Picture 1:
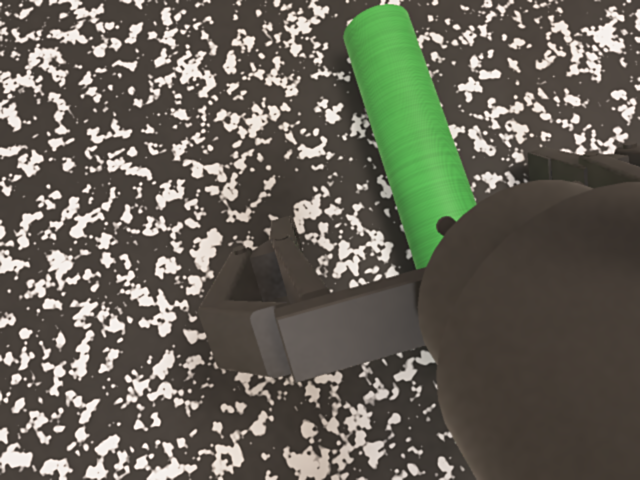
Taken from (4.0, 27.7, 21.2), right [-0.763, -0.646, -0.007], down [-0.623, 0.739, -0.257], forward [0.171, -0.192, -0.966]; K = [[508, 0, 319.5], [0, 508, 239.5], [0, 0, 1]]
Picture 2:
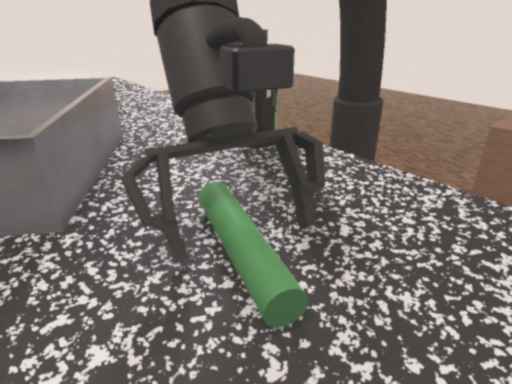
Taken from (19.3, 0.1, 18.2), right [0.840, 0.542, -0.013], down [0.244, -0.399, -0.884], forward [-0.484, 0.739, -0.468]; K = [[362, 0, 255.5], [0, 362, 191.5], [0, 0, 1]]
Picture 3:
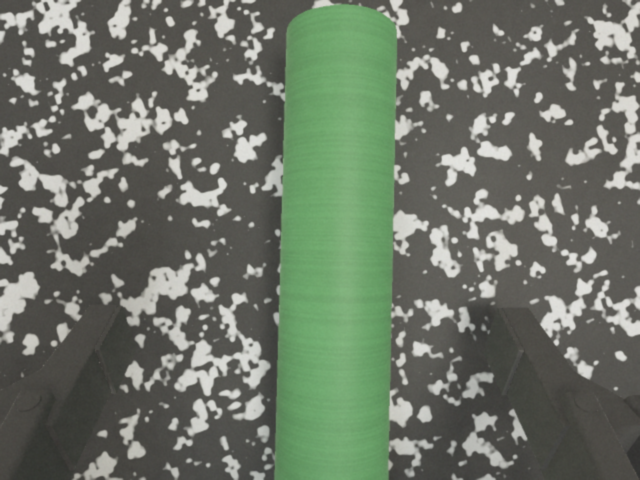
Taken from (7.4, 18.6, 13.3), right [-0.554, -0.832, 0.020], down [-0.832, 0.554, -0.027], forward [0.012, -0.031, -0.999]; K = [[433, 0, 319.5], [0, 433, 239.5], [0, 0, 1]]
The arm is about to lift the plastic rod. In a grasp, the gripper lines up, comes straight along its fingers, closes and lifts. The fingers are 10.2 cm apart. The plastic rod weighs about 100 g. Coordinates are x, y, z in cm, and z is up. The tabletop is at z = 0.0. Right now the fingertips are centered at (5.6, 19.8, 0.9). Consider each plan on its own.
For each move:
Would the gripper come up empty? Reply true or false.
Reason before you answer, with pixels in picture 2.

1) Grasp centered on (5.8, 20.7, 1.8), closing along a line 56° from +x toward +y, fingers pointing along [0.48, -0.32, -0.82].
Open fingertips: (194, 244) and (309, 215)
Their height above the table: 1.8 cm
Way in: clear.
The fingers overlap it by 2.1 cm from their tips.
Width at the pads: 2.9 cm
Once gripped, the pads press on it about 5° from head-on.
Weight: about 100 g
Center of mass: (241, 239)
The pads can hold that.
Answer: false

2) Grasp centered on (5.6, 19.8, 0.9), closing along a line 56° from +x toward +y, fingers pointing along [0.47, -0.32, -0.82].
Open fingertips: (186, 257) and (303, 227)
Their height above the table: 0.9 cm
Way in: clear.
The fingers overlap it by 3.2 cm from their tips.
Width at the pads: 3.0 cm
Once gripped, the pads press on it head-on.
Weight: about 100 g
Center of mass: (241, 239)
The pads can hold that.
Answer: false

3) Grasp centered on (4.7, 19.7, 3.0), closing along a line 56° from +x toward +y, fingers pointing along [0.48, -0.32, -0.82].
Open fingertips: (173, 232) and (294, 204)
Their height above the table: 3.0 cm
Way in: clear.
The fingers overlap it by 0.6 cm from their tips.
They meet a corner or a slope.
That's too steep for friction to hold.
Answer: true

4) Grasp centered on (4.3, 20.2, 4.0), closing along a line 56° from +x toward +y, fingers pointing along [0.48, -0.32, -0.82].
Open fingertips: (171, 216) and (292, 189)
Their height above the table: 4.0 cm
Way in: clear.
Between the pads: nothing. They close 0.6 cm short of it.
Answer: true

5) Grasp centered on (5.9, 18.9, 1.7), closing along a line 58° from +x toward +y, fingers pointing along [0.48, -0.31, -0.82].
Open fingertips: (179, 258) and (300, 224)
Their height above the table: 1.7 cm
Way in: clear.
The fingers overlap it by 2.2 cm from their tips.
Width at the pads: 3.0 cm
Once gripped, the pads press on it head-on.
Weight: about 100 g
Center of mass: (241, 239)
The pads can hold that.
Answer: false

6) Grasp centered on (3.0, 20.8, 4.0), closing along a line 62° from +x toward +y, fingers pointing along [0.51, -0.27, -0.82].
Open fingertips: (167, 211) and (279, 181)
Their height above the table: 4.0 cm
Way in: clear.
Between the pads: nothing. They close 0.6 cm short of it.
Answer: true
